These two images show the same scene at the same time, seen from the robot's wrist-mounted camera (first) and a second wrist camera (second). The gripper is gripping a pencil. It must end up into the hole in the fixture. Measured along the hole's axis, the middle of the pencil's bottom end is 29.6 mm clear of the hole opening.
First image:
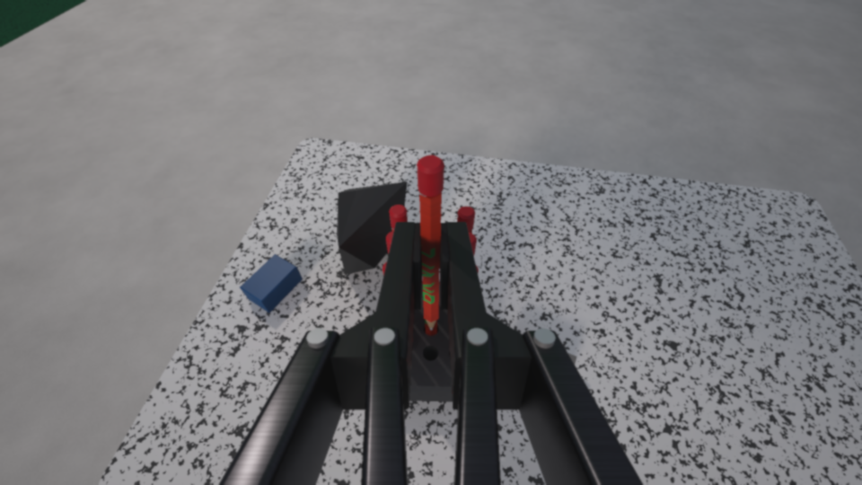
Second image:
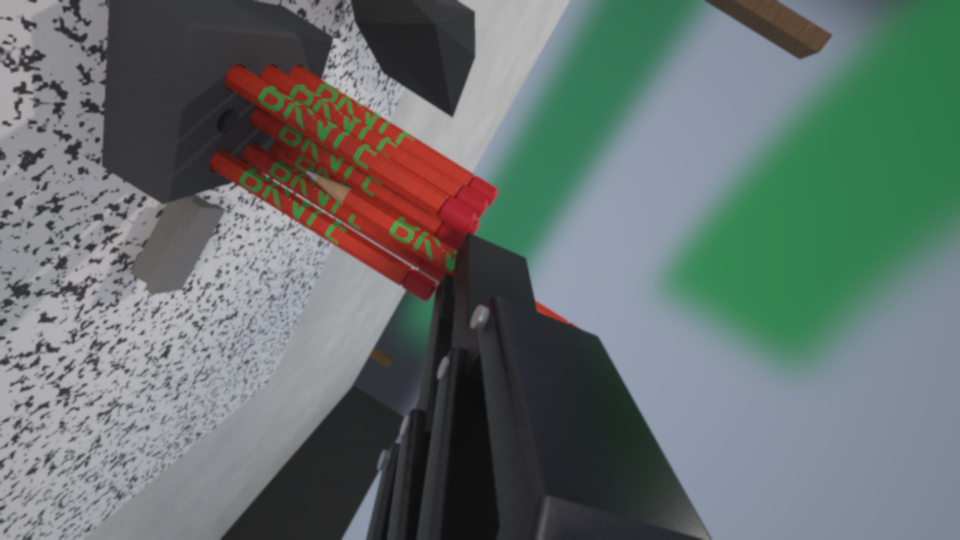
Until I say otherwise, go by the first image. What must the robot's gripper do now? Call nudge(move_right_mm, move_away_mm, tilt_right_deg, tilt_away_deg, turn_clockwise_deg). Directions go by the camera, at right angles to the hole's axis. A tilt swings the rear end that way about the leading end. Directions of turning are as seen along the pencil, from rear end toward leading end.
nudge(-0.4, 0.0, 0, 0, 0)
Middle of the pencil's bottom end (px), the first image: (431, 329)
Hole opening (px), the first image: (430, 353)
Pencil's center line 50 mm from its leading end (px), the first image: (431, 273)
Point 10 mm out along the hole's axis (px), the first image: (430, 345)
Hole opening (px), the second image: (227, 121)
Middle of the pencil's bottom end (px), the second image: (307, 172)
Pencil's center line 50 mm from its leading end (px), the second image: (441, 255)
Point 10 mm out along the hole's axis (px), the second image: (254, 138)
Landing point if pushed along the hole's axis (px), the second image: (227, 122)
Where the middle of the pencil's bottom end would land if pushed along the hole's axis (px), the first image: (431, 353)
